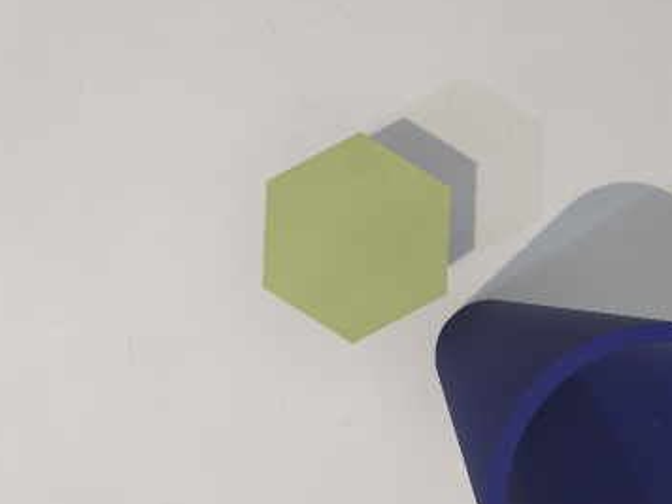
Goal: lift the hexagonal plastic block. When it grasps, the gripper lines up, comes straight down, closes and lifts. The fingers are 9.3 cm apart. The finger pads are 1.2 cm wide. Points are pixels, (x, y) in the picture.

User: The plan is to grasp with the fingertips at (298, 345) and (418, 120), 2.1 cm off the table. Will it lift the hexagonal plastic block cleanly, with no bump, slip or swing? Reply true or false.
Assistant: true
